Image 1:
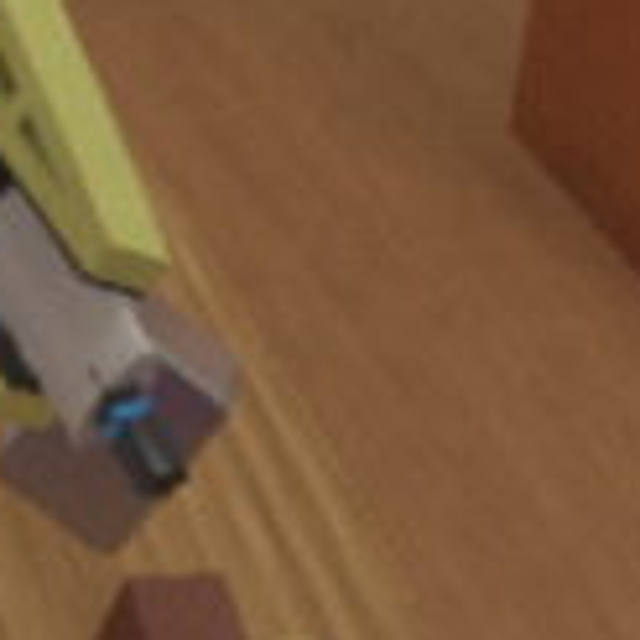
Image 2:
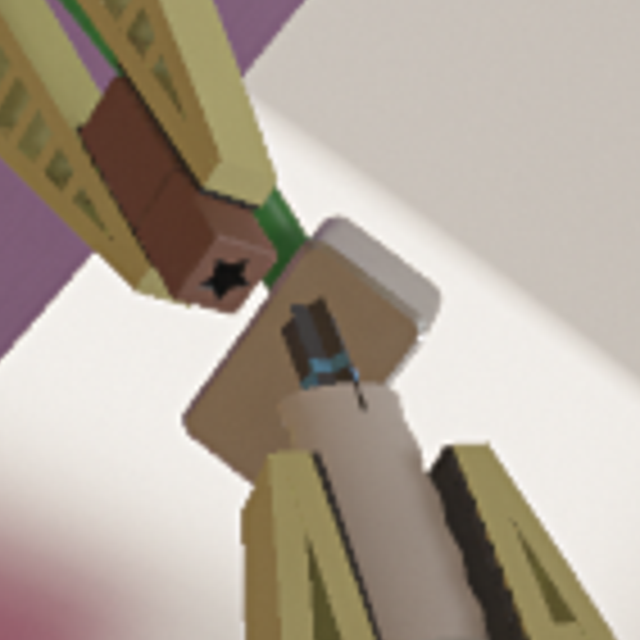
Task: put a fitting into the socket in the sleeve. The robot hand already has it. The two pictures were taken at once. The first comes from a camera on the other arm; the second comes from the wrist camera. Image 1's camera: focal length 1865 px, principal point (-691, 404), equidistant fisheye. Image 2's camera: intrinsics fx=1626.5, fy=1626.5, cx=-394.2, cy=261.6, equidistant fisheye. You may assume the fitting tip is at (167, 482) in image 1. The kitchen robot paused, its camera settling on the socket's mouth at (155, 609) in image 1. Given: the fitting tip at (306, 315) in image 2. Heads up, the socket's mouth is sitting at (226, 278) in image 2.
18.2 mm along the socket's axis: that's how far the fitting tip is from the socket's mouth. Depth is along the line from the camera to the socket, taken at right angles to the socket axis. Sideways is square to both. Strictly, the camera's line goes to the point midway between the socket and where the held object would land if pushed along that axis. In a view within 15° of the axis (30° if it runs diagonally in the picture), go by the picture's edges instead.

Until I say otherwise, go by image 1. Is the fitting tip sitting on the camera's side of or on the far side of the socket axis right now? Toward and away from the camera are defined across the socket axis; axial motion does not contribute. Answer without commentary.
Far side
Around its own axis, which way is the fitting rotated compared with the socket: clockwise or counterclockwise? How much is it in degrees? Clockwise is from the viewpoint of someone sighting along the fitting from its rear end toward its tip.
Can't tell exactly from this view: somewhere between 10 deg counterclockwise and 41 deg counterclockwise. I'd look again from closer, or from another side.
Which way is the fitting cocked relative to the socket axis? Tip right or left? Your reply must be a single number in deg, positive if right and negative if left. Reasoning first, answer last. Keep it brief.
Tip at (167, 482)
30 mm back along its center line: (32, 269)
If it were straight, that would be at (74, 261)
The difference has a component of 41.1 px left
At about 9.8 px/mm, that's 41.1 / 9.8 = 4.2 mm
Its rear end leans asin(4.2 / 30) = 8° that way, so its tip points right
Answer: 8
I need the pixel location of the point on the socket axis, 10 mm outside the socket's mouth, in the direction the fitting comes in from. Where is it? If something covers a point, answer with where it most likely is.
(121, 516)
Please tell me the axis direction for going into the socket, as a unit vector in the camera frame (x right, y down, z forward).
[0.00, 0.71, -0.71]
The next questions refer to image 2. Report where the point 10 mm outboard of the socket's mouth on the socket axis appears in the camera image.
(261, 339)
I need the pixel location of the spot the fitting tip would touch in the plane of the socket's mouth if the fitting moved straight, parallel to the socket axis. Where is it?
(236, 203)
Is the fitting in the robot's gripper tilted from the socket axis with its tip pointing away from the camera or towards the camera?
Towards
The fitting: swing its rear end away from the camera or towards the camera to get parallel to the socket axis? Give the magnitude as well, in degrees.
Towards, 3 deg
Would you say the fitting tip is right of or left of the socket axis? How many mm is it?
Right, 5.1 mm
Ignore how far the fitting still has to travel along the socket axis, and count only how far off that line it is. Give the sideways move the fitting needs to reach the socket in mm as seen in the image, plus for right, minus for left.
-5.1 mm
